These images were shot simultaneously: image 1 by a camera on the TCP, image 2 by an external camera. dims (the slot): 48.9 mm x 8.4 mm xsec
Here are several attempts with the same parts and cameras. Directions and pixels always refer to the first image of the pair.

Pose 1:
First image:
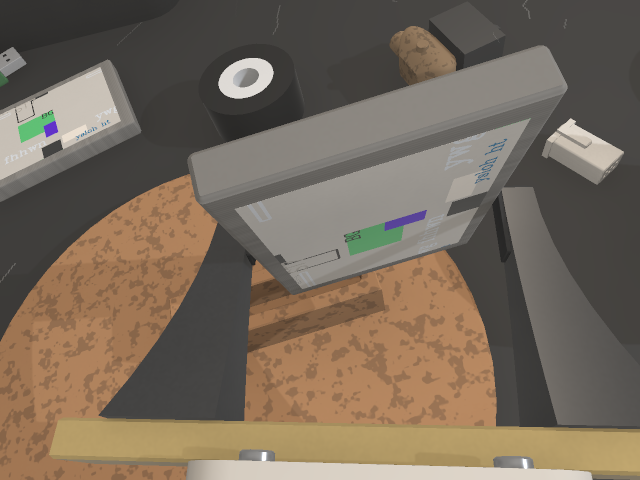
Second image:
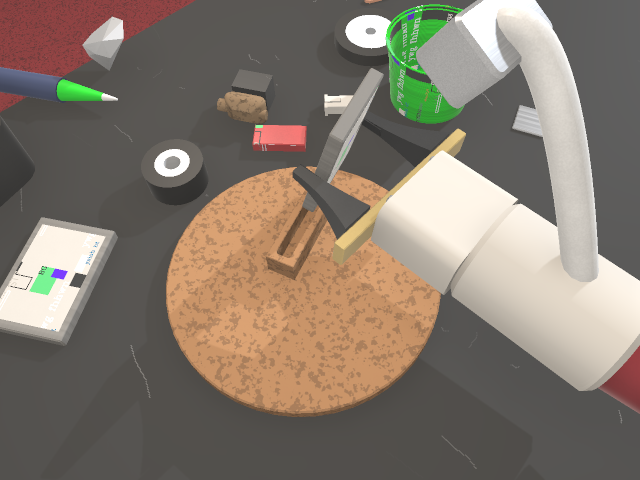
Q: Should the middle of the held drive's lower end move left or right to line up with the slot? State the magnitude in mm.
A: 29.3 mm left
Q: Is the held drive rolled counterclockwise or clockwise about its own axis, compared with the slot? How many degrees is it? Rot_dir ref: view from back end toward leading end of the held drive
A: 1 degree clockwise
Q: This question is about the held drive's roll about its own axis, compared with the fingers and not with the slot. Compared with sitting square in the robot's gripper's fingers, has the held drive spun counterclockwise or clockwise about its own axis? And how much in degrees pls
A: 16 degrees counterclockwise

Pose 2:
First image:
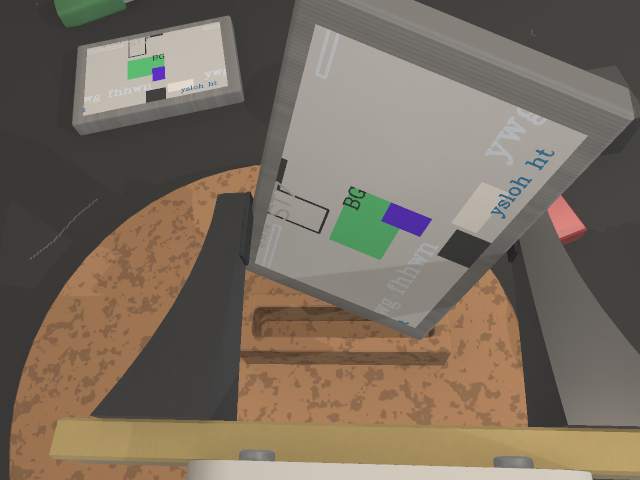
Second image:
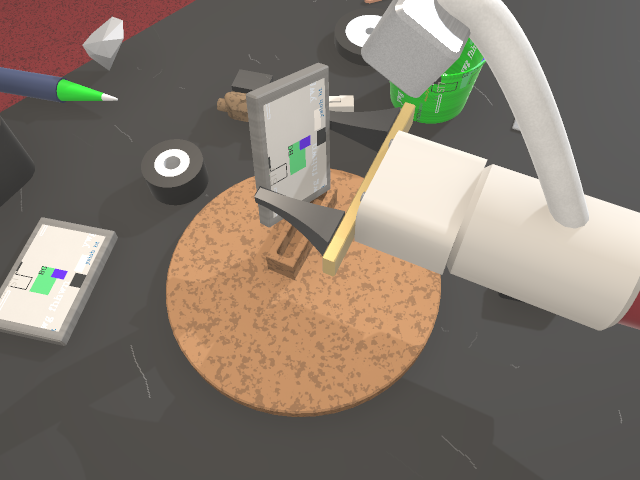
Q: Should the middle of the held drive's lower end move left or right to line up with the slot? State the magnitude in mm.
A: 0.7 mm right
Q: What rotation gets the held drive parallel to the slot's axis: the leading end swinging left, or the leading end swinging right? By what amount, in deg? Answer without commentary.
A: 20 degrees right
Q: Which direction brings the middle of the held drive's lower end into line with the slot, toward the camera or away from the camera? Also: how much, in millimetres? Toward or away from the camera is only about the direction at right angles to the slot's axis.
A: 2.4 mm toward
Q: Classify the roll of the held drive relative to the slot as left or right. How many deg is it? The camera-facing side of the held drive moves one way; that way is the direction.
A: 16 degrees left
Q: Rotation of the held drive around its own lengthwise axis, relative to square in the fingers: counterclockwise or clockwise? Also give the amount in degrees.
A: 15 degrees clockwise

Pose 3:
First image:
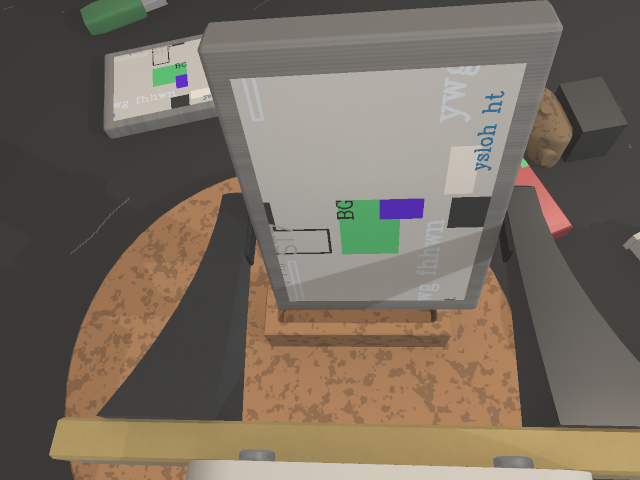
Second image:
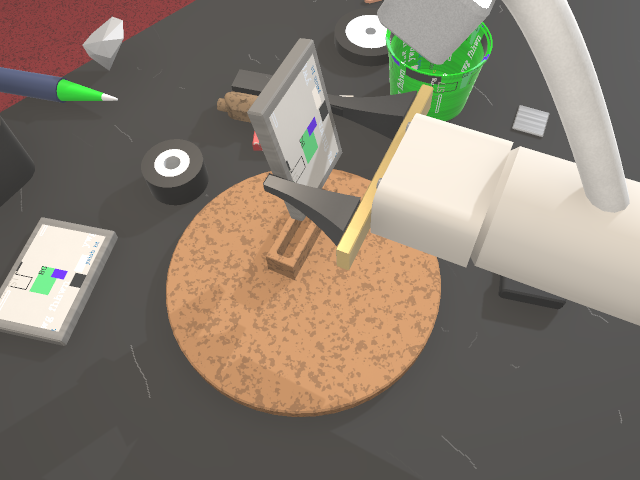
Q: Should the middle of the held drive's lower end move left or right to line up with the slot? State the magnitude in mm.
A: 5.4 mm left
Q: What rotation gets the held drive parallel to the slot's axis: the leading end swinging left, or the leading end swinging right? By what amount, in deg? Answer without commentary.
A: 0 degrees
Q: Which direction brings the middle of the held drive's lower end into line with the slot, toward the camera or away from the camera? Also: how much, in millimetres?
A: 7.5 mm away
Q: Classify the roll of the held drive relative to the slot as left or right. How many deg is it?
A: 0 degrees
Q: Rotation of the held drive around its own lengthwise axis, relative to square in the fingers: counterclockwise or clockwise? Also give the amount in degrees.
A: 0 degrees
